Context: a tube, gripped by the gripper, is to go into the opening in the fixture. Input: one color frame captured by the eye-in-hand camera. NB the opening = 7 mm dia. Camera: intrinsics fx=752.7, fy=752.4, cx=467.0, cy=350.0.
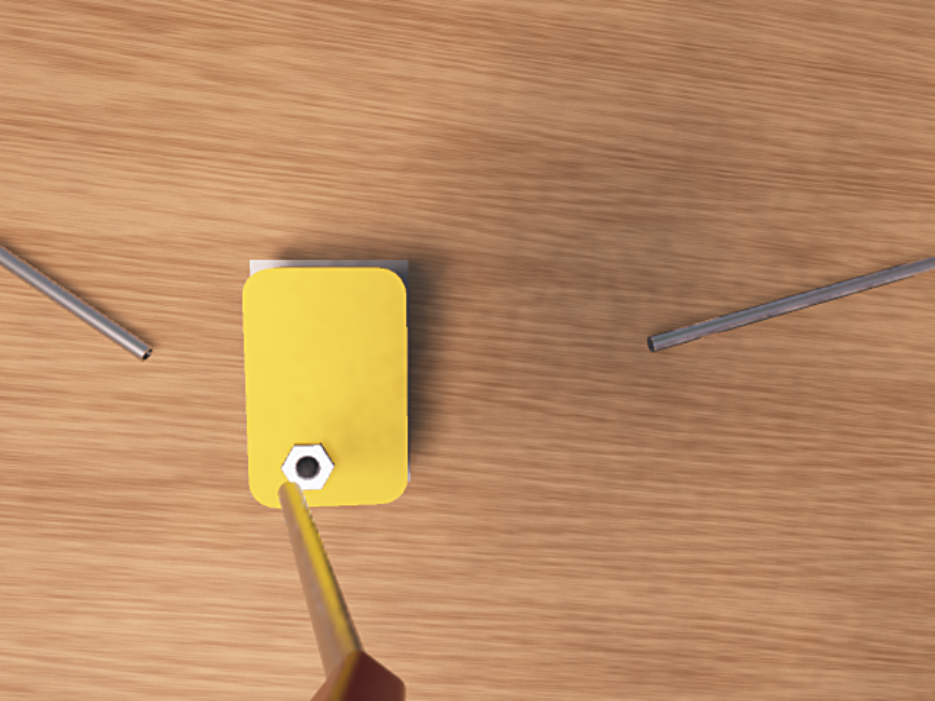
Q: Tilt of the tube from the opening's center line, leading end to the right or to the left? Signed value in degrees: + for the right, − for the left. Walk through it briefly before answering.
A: Leading end at x=290, y=492
50 mm back along its center line: x=310, y=556
If it were straight, that would be at x=262, y=570
The difference has a component of 41.4 px to the right
At about 5.01 px/mm, that's 41.4 / 5.01 = 8.3 mm
Its back end leans asin(8.3 / 50) = 10° that way, so its leading end points to the left
So: -10

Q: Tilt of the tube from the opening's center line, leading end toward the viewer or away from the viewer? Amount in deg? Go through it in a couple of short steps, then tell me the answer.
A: Leading end at x=290, y=492
50 mm back along its center line: x=310, y=556
If it were straight, that would be at x=262, y=570
The difference has a component of 23.8 px toward the viewer
At about 4.8 px/mm, that's 23.8 / 4.8 = 5.0 mm
Its back end leans asin(5.0 / 50) = 6° that way, so its leading end points away from the viewer
So: Away, 6°

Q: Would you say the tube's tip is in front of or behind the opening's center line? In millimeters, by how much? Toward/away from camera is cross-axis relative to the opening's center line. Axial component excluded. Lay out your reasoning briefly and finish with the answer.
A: Leading end at x=290, y=492, opening at x=307, y=467
Gap along the axis ≈ 33.1 mm
Pushed straight in, it lands at x=301, y=459
Its miss has a component of 6.6 px toward the viewer
Scale that way ≈ 3.16 px/mm
Offset = 6.6 / 3.16 = 2.1 mm
So: In front, 2.1 mm

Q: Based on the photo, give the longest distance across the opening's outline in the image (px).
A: 23 px

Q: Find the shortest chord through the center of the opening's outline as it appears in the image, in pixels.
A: 22 px

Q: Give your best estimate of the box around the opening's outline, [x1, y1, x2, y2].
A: [296, 457, 318, 478]

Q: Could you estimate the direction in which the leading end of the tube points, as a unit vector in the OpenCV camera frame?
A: [-0.31, -0.08, 0.95]
